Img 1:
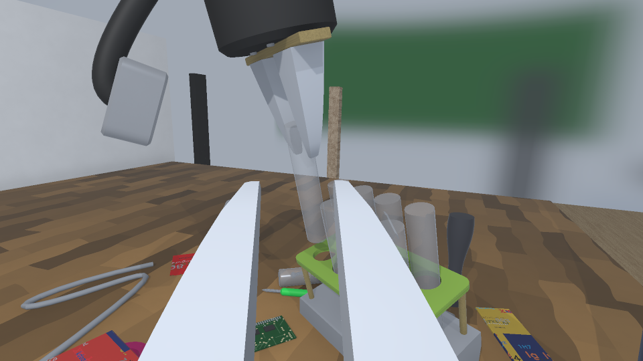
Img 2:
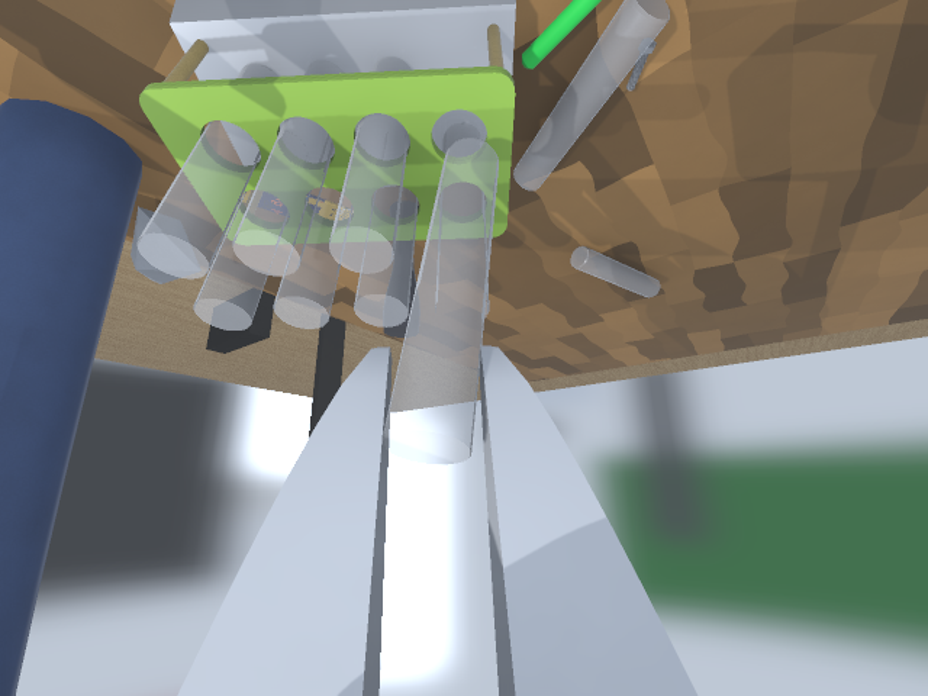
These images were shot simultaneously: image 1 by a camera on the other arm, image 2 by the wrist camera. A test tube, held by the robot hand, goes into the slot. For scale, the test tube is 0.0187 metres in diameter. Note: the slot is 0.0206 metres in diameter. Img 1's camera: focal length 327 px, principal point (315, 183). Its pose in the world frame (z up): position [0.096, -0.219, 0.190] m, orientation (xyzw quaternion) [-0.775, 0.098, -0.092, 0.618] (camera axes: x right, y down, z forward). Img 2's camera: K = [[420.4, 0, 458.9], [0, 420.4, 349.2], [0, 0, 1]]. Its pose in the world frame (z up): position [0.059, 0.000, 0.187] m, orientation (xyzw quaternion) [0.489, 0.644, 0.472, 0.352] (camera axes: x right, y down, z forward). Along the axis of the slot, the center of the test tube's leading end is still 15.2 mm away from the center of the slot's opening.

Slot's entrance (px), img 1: (324, 253)
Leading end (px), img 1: (318, 237)
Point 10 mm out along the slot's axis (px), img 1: (322, 244)
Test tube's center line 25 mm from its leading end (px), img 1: (313, 213)
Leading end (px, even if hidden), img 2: (471, 162)
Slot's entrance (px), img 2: (459, 138)
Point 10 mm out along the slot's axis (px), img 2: (459, 154)
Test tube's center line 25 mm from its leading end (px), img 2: (464, 209)
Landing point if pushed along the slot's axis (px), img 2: (471, 137)
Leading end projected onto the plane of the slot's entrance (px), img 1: (321, 251)
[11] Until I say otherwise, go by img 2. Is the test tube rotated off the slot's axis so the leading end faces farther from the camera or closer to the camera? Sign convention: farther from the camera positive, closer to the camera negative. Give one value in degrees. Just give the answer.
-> 1
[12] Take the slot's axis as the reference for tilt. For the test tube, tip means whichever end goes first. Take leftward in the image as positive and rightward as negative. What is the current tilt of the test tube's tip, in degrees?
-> -6°
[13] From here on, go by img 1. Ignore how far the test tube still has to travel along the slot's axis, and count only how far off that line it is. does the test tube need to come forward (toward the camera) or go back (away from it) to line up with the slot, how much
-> forward, 4 mm
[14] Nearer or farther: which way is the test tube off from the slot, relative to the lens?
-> Farther
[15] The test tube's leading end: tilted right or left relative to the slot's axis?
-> Left
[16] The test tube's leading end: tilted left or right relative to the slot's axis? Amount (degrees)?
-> 2° left
